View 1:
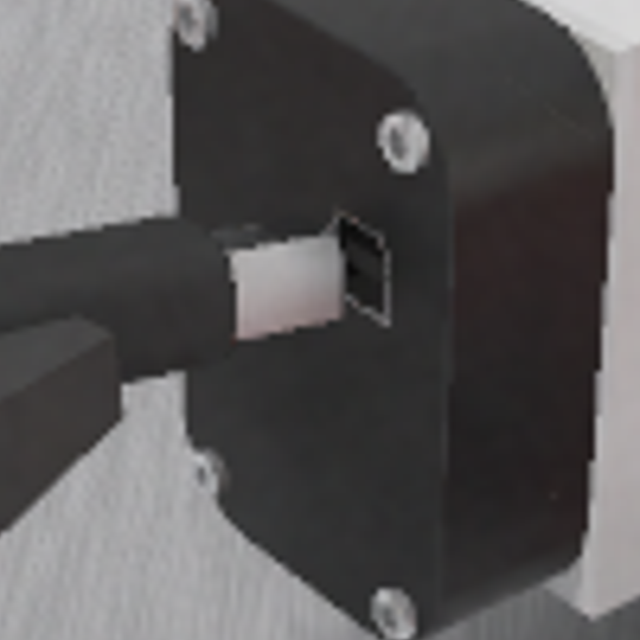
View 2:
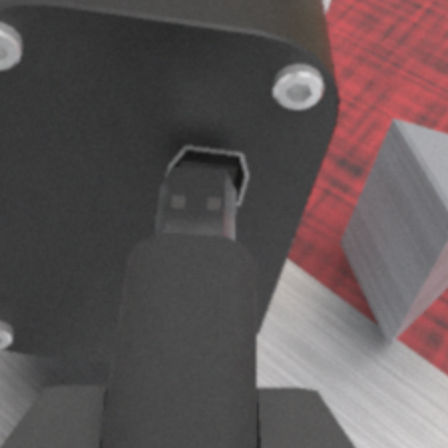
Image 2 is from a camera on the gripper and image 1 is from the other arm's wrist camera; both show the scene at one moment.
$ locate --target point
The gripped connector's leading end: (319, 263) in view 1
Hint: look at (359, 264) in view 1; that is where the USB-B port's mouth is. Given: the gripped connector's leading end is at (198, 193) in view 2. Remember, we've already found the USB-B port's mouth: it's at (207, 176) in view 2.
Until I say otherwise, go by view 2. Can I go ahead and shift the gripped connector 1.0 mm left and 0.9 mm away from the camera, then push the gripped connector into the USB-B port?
No. That move goes the wrong way. Swing the gripped connector's tail end 2° right and 6° away from the camera, pivoting on its leading end. Twist it 8° clockwise, as seen from its tail end. Shift the gripped connector 1.0 mm right and 0.9 mm away from the camera. Then guide it straight in.
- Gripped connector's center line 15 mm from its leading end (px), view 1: (167, 294)
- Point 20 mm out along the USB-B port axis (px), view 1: (165, 333)
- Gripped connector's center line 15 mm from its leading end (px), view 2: (190, 298)
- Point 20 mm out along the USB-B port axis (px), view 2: (207, 329)
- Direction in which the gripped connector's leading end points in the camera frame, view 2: [0.02, -0.60, 0.80]
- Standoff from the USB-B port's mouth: 3.4 mm
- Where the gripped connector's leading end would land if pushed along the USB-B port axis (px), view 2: (198, 170)
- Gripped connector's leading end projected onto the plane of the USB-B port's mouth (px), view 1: (351, 252)
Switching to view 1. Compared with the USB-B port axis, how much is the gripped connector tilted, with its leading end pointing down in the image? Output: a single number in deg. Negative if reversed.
7
